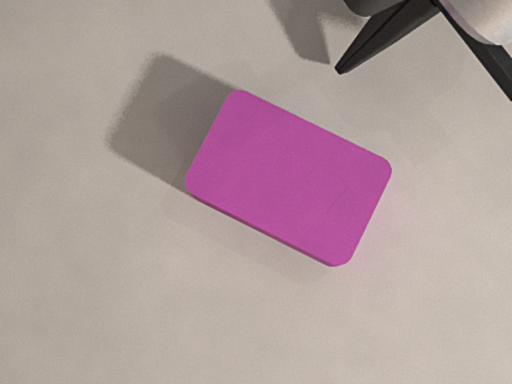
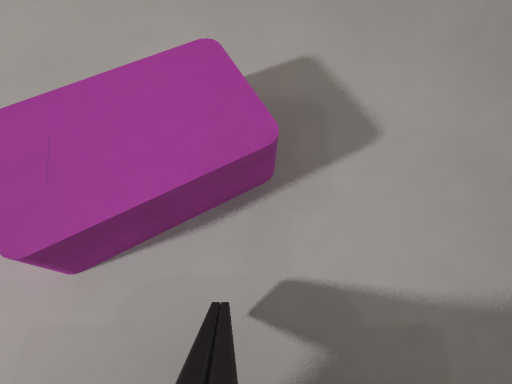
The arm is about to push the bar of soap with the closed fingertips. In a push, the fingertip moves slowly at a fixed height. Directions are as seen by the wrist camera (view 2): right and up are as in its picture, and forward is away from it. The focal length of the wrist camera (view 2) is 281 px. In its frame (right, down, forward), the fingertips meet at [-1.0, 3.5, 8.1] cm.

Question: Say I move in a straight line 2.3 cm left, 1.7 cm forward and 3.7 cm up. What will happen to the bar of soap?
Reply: It slides along with almost no turn.

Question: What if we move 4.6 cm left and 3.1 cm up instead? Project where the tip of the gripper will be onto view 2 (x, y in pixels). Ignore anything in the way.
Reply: [60, 205]
